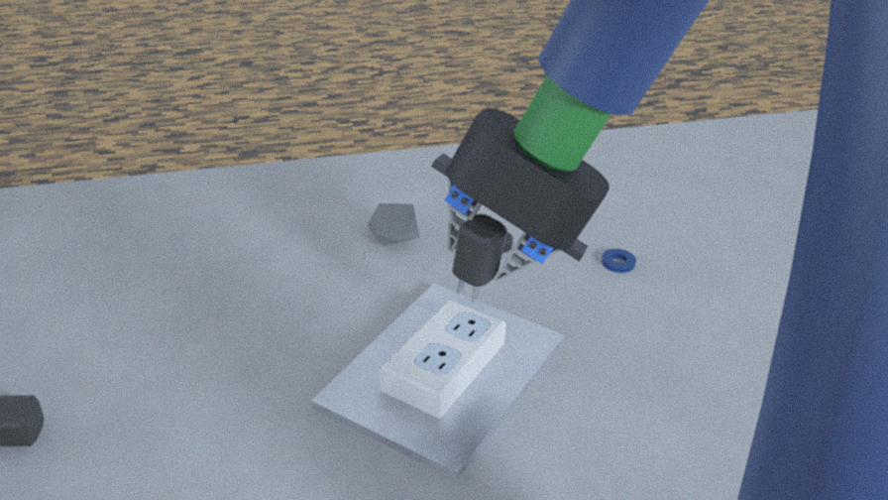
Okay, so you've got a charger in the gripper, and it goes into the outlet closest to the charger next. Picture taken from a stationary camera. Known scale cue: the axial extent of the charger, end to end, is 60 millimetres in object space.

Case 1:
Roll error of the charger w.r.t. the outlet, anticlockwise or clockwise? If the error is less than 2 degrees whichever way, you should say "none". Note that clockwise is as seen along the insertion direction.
Clockwise
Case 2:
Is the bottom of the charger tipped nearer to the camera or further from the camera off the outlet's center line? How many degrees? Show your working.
Bottom at (471, 293)
50 mm back along its center line: (481, 237)
If it were straight, that would be at (474, 235)
The difference has a component of 1.2 px nearer to the camera
At about 0.82 px/mm, that's 1.2 / 0.82 = 1.5 mm
Its top leans asin(1.5 / 50) = 2° that way, so its bottom points further from the camera
Answer: Further, 2 degrees
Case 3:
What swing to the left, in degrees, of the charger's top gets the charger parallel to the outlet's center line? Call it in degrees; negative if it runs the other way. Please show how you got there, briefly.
Bottom at (471, 293)
50 mm back along its center line: (481, 237)
If it were straight, that would be at (474, 235)
The difference has a component of 7.2 px to the right
At about 1.46 px/mm, that's 7.2 / 1.46 = 4.9 mm
Its top leans asin(4.9 / 50) = 6° that way, so its bottom points to the left
Answer: 6
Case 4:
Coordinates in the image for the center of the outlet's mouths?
(467, 326)
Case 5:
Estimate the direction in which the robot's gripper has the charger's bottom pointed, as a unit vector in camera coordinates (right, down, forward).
[-0.13, 0.79, 0.60]
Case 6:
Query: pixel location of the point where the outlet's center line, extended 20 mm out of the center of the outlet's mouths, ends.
(469, 305)
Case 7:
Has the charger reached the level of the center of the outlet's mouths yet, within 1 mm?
No
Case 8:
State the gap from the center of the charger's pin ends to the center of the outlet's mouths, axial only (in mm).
29.1 mm
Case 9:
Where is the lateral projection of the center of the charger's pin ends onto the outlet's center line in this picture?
(469, 295)
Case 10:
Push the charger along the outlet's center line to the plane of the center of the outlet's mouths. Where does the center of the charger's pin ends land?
(469, 324)
